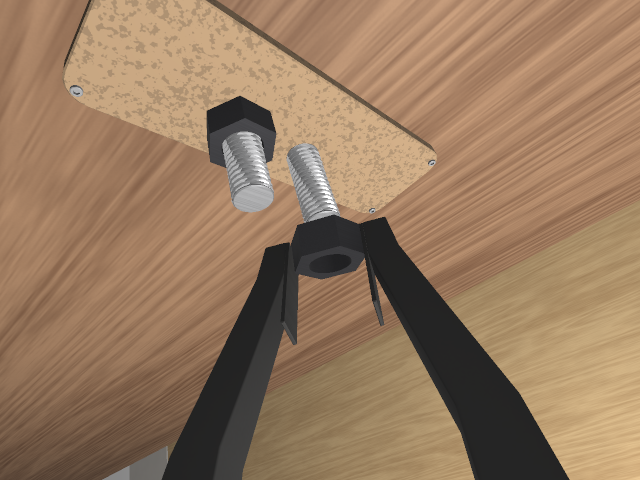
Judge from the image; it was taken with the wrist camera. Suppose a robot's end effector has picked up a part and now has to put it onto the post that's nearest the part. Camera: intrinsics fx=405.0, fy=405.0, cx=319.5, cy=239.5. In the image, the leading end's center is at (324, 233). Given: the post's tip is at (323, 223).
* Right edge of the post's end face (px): (339, 217)
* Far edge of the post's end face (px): (326, 231)
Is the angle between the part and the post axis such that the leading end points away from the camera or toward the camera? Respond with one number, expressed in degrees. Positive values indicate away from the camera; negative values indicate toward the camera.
-3.3
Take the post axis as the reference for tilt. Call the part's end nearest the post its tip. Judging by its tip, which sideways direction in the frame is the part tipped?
Right
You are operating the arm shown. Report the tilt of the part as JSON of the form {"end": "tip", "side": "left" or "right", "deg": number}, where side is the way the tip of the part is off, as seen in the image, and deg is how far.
{"end": "tip", "side": "right", "deg": 6.3}
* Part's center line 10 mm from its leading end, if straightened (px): (331, 254)
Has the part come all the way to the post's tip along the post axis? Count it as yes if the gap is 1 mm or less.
No
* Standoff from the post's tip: 8 mm
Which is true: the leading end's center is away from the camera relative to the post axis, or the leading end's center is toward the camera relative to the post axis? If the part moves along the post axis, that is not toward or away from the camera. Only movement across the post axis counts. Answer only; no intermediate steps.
Toward
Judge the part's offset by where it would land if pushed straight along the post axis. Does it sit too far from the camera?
No.
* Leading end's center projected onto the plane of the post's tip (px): (319, 217)
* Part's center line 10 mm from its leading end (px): (328, 255)
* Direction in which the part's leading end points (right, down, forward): [-0.15, -0.87, 0.47]
